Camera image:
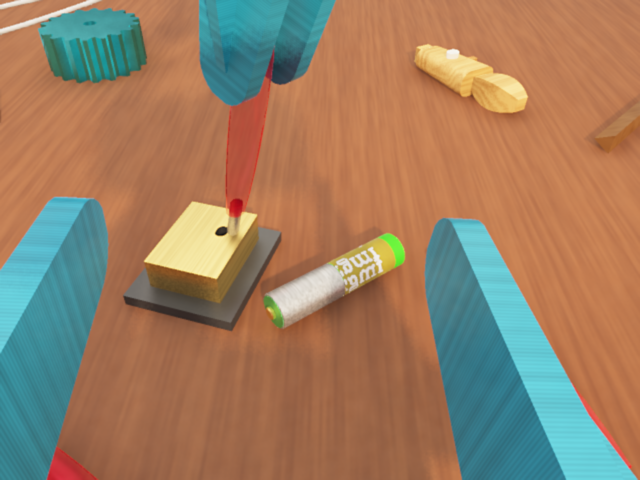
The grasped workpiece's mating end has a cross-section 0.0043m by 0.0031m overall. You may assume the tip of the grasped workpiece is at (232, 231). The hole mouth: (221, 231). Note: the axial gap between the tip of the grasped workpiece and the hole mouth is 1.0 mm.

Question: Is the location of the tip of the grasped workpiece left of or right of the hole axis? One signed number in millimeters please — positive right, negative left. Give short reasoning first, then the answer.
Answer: Tip at (232, 231), hole at (221, 231)
Gap along the axis ≈ 1.0 mm
Pushed straight in, it lands at (233, 233)
Its miss has a component of 11.1 px right
Scale that way ≈ 3.46 px/mm
Offset = 11.1 / 3.46 = 3.2 mm
So: 3.2
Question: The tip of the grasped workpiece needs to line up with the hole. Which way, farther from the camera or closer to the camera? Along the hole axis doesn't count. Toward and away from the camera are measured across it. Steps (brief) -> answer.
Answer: Tip at (232, 231), hole at (221, 231)
Gap along the axis ≈ 1.0 mm
Pushed straight in, it lands at (233, 233)
Its miss has a component of 3.7 px closer to the camera
Scale that way ≈ 2.17 px/mm
Offset = 3.7 / 2.17 = 1.7 mm
So: Farther
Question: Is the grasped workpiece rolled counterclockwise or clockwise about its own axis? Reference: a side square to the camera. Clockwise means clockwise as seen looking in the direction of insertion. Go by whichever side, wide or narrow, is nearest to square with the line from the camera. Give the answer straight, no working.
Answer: Clockwise
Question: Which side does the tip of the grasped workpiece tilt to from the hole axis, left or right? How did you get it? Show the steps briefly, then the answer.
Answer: Tip at (232, 231)
30 mm back along its center line: (244, 141)
If it were straight, that would be at (222, 140)
The difference has a component of 21.4 px right
At about 3.97 px/mm, that's 21.4 / 3.97 = 5.4 mm
Its top leans asin(5.4 / 30) = 10° that way, so its tip points left
So: Left
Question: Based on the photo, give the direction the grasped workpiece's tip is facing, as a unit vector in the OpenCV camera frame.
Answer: [-0.19, 0.75, 0.63]
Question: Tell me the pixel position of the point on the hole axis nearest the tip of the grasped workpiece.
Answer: (221, 228)
